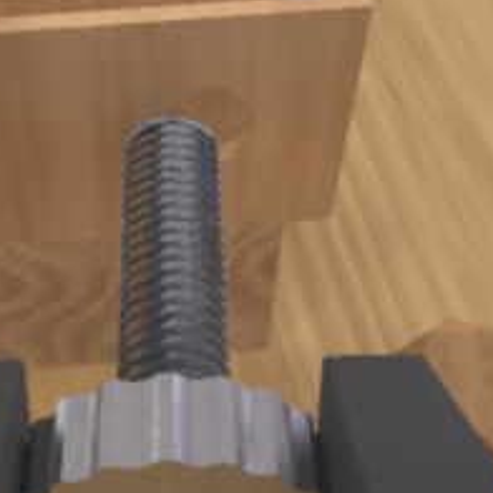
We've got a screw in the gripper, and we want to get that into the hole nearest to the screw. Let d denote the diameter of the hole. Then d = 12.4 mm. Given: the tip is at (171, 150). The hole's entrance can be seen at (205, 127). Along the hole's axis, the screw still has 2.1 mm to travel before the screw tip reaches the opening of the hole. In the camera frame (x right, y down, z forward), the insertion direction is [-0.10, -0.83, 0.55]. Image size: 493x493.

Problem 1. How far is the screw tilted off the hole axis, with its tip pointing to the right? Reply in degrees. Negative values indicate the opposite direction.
5

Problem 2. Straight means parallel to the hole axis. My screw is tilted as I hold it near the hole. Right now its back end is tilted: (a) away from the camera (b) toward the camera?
b

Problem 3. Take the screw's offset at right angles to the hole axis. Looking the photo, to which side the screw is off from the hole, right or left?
Left

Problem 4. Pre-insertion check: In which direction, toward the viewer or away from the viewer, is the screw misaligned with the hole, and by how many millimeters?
Away from the viewer, 1 mm
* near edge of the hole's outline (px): (200, 88)
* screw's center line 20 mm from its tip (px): (172, 274)
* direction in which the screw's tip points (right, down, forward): [-0.01, -0.82, 0.58]
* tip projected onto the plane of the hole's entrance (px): (169, 138)
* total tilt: 6°
